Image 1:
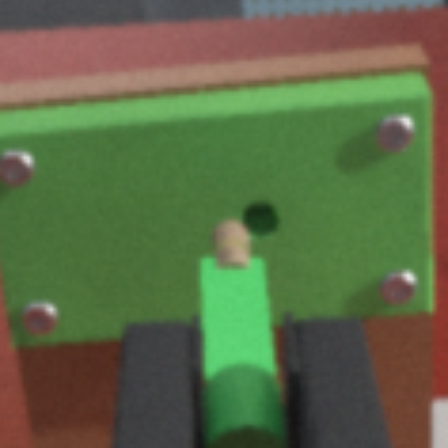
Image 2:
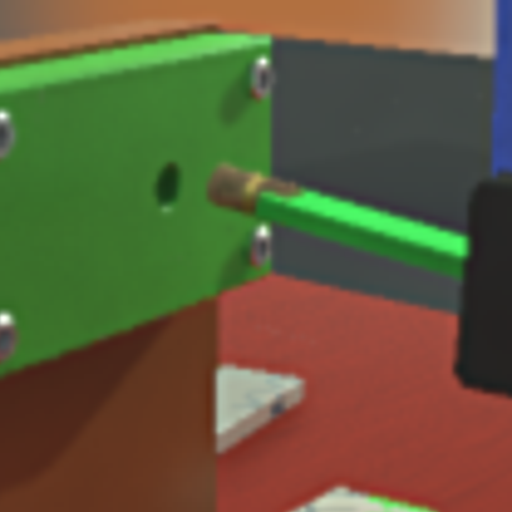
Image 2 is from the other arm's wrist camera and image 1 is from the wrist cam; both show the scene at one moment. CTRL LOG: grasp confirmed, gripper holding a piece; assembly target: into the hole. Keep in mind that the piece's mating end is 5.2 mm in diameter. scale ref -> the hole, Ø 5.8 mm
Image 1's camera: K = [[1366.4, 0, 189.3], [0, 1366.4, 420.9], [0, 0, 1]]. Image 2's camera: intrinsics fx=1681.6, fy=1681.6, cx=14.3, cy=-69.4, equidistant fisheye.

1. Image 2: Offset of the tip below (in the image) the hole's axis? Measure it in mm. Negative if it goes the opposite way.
-1.1
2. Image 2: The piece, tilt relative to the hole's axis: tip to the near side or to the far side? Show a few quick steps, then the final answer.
If it were straight, the piece would be seen about 57° from end-on
It's seen about 59° from end-on
Its rear end leans 59 - 57 = 2° to the far side, so its tip points to the near side
Answer: near side
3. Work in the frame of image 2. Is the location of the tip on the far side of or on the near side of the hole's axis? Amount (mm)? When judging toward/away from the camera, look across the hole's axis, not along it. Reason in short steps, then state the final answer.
Image 2: tip at (217, 184), hole at (169, 186)
Image 1: tip at (229, 236), hole at (259, 221)
Let g be the gap along the axis, d the offset away from image 2's camera, and s the offset downward in image 2
s ≈ -1.1 mm
In image 2 it looks 6.1 mm out along the axis: 0.82 g + 0.57 d = 6.1
In image 1 it looks -4.6 mm across the axis (right is positive): 0.96 d - 0.27 s = -4.6
Solving: g = 11.0 mm, d = -5.1 mm
Answer: 5.1 mm to the near side
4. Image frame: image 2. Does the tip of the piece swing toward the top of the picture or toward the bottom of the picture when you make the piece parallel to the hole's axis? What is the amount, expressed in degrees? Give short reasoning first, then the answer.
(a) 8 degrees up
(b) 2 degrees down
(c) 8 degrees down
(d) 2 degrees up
Tip at (217, 184)
30 mm back along its center line: (424, 246)
If it were straight, that would be at (427, 211)
The difference has a component of 35.6 px toward the bottom of the picture
At about 8.46 px/mm, that's 35.6 / 8.46 = 4.2 mm
Its rear end leans asin(4.2 / 30) = 8° that way, so its tip points toward the top of the picture
Answer: c
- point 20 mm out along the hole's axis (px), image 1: (265, 272)
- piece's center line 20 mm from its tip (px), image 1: (235, 311)
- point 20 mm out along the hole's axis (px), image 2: (296, 203)
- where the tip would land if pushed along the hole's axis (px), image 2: (148, 174)
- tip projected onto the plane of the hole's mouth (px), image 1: (228, 209)
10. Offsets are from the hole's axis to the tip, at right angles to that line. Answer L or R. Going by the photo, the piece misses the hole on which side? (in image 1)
L
